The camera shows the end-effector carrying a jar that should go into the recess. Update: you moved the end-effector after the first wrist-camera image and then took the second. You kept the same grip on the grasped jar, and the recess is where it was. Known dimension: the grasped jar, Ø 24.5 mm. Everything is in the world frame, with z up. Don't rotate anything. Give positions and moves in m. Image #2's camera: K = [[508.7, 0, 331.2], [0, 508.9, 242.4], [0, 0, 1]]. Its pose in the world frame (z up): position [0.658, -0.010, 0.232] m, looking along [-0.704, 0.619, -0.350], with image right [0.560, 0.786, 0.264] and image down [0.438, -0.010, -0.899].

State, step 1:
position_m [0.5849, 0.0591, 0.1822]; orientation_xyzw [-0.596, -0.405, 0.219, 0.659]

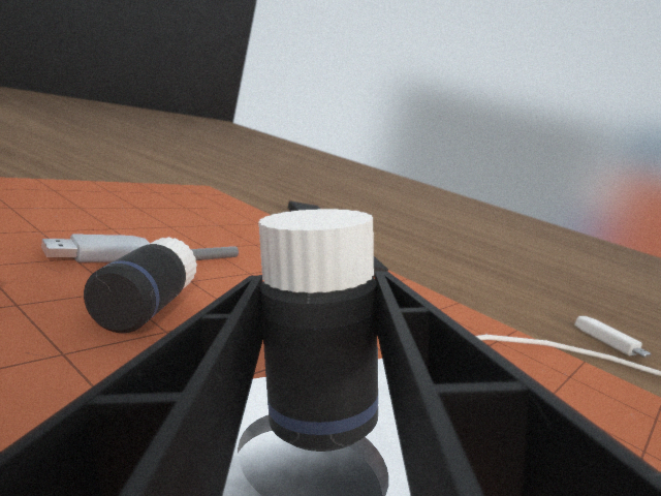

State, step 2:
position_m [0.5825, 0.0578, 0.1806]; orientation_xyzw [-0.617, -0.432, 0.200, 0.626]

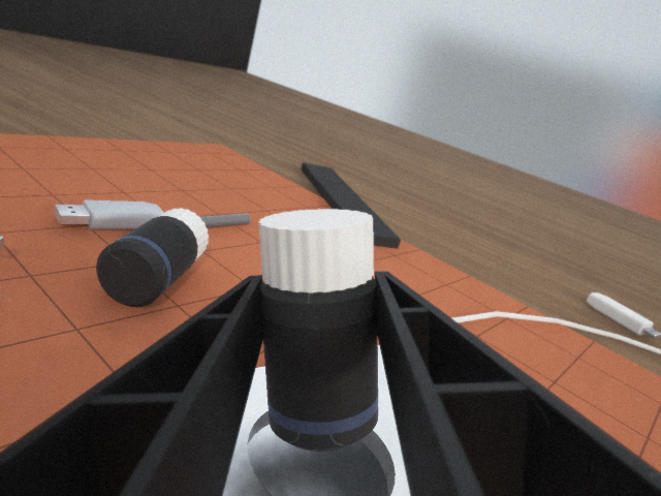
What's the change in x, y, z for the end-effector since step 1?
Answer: [-0.0024, -0.0013, -0.0016]

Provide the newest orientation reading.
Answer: [-0.617, -0.432, 0.200, 0.626]

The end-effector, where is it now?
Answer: [0.5825, 0.0578, 0.1806]
